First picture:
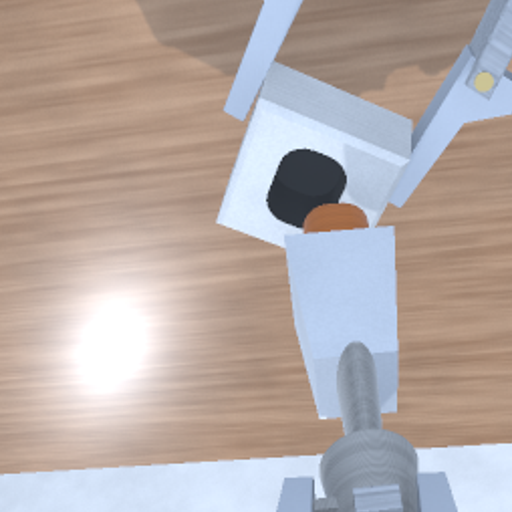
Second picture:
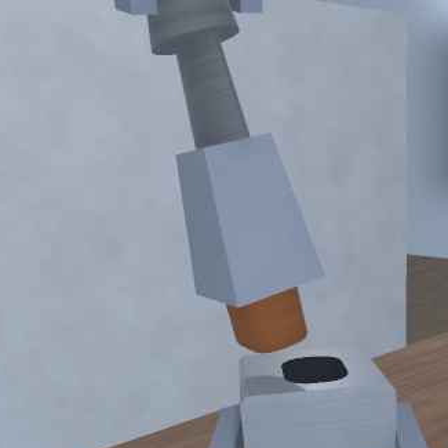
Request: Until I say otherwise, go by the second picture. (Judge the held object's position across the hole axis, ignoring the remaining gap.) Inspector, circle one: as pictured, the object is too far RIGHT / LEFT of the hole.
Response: Left
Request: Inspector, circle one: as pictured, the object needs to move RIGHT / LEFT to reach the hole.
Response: Right
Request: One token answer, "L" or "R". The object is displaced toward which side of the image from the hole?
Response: L
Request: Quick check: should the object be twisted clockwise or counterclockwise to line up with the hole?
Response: clockwise
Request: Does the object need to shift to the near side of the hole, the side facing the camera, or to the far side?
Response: near
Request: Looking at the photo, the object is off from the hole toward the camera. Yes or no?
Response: No
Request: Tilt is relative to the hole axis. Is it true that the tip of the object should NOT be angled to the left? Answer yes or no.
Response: no
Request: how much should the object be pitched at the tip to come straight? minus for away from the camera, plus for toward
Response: +4°
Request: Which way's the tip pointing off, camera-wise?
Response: Away from the camera.
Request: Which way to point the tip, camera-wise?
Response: Toward the camera.
